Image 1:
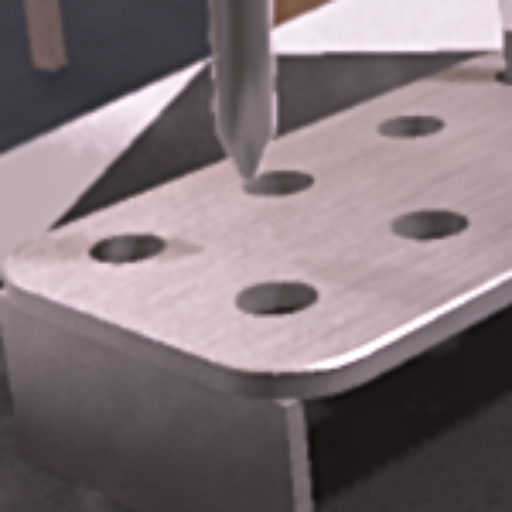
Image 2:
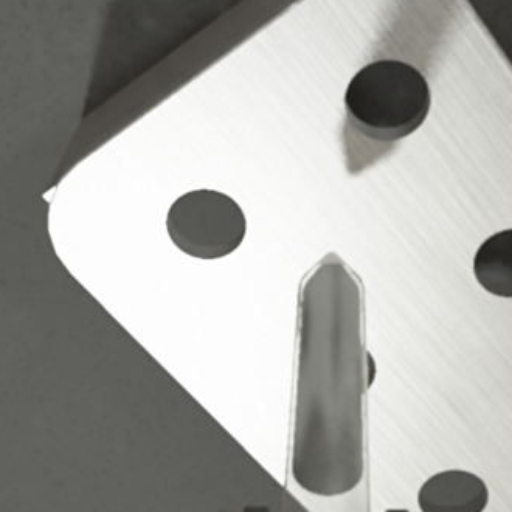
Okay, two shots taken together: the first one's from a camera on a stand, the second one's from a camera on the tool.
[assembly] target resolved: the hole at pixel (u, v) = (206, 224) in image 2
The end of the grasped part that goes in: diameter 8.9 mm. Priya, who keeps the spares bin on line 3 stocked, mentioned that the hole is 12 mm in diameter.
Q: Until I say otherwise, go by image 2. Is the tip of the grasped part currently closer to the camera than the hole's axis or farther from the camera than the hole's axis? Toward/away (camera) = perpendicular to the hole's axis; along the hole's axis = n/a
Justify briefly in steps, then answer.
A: Image 2: tip at (331, 258), hole at (206, 224)
Image 1: tip at (248, 182), hole at (276, 298)
Let g be the gap along the axis, d the offset away from image 2's camera, and s the offset to the right in image 2
s ≈ 18.0 mm
In image 2 it looks 1.2 mm out along the axis: 0.48 g + 0.87 d - 0.1 s = 1.2
In image 1 it looks 17.2 mm out along the axis: 0.91 g + 0.41 s = 17.2
Solving: g = 10.8 mm, d = -2.5 mm
=> closer
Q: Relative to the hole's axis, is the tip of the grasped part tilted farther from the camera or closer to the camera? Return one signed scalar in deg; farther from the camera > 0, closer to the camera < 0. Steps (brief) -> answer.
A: Tip at (331, 258)
30 mm back along its center line: (328, 401)
If it were straight, that would be at (333, 391)
The difference has a component of 11.0 px farther from the camera
At about 7.2 px/mm, that's 11.0 / 7.2 = 1.5 mm
Its back end leans asin(1.5 / 30) = 3° that way, so its tip points closer to the camera
=> -3
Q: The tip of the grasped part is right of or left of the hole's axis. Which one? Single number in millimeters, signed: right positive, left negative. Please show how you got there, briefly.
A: Tip at (331, 258), hole at (206, 224)
Gap along the axis ≈ 10.9 mm
Pushed straight in, it lands at (331, 220)
Its miss has a component of 124.3 px right
Scale that way ≈ 6.92 px/mm
Offset = 124.3 / 6.92 = 18.0 mm
=> 18.0
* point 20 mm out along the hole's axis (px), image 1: (263, 163)
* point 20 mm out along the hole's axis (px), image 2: (191, 298)
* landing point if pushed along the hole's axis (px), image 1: (254, 250)
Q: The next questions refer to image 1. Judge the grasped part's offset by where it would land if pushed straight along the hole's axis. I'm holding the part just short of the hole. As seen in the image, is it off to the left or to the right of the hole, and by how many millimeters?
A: To the left, 2.4 mm
